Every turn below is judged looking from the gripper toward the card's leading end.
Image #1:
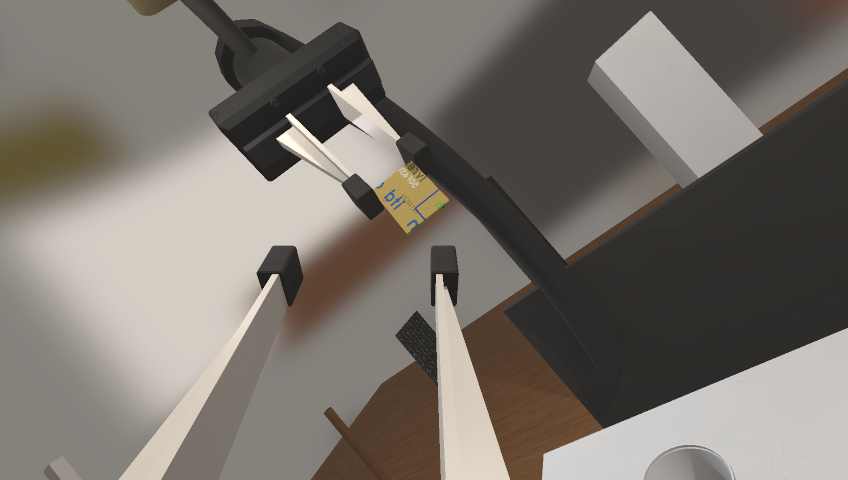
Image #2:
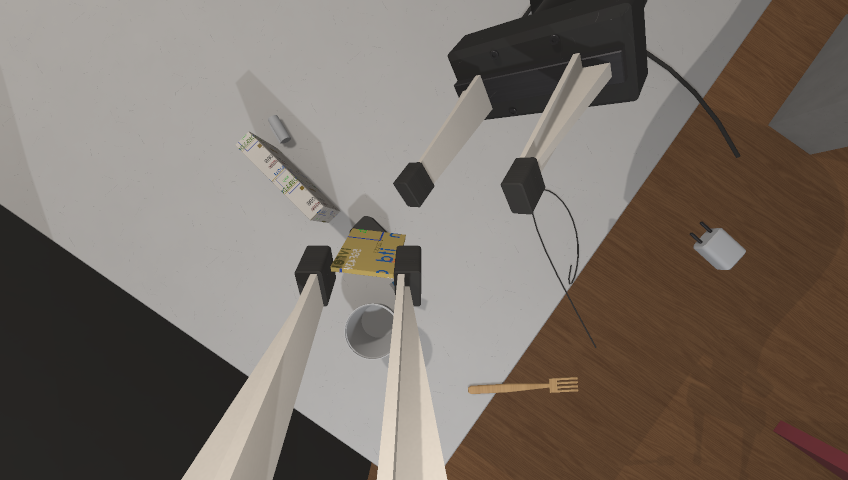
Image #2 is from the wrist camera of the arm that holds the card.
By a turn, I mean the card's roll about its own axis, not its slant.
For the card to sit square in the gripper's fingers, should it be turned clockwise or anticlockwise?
Anticlockwise
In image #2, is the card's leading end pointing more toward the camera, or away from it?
Away
